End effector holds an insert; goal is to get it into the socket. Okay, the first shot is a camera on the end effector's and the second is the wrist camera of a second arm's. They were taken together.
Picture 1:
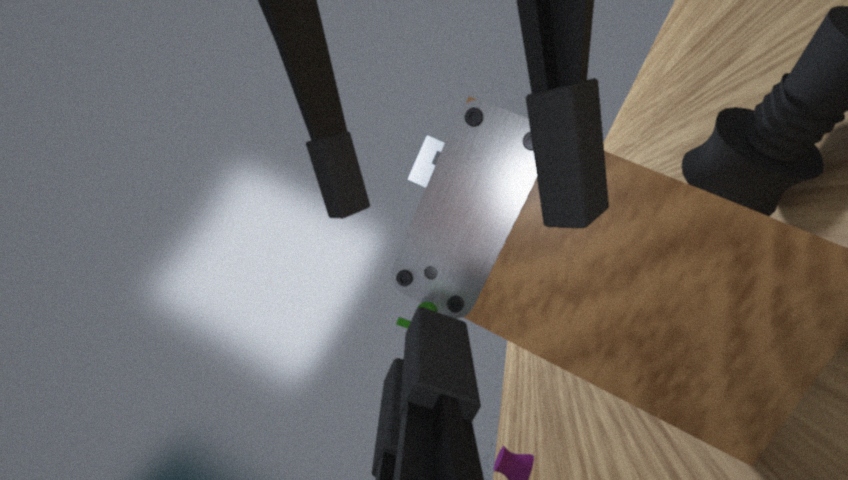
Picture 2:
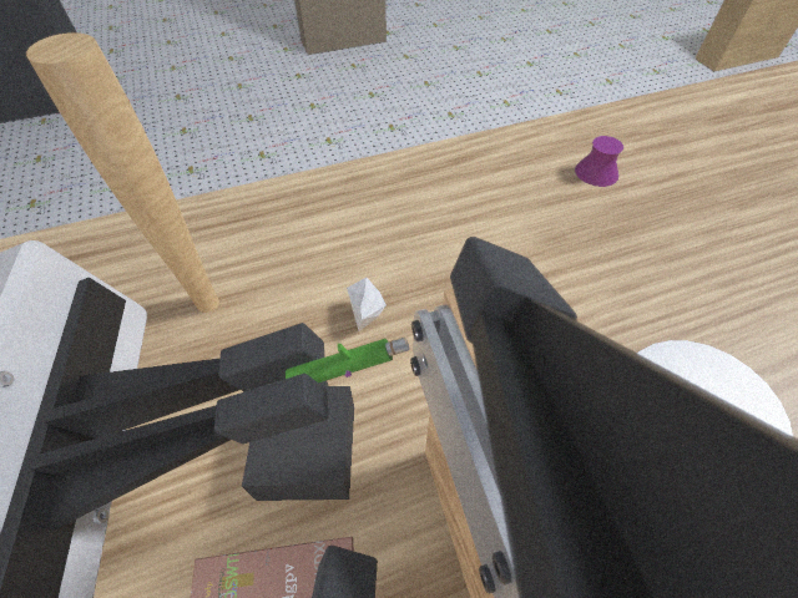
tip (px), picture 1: x=427, y=301
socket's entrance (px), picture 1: x=430, y=273
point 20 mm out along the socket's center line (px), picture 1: x=412, y=287
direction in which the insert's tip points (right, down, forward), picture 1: [0.00, -0.37, 0.93]
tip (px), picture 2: x=407, y=343
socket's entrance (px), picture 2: x=425, y=361
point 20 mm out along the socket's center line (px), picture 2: x=350, y=380
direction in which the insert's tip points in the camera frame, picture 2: [0.94, -0.30, -0.18]
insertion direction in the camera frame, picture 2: [0.96, -0.22, 0.17]
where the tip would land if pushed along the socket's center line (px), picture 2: x=415, y=341
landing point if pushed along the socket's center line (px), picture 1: x=428, y=299
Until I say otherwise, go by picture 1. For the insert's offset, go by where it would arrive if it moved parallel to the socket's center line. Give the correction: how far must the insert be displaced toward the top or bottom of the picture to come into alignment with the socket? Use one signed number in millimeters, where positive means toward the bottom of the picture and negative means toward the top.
-9.0 mm
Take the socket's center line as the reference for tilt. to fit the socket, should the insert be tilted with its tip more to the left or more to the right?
right
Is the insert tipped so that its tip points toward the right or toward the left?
Its tip points toward the left.
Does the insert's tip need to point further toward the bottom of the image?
Yes
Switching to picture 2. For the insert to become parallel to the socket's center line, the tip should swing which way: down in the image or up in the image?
down
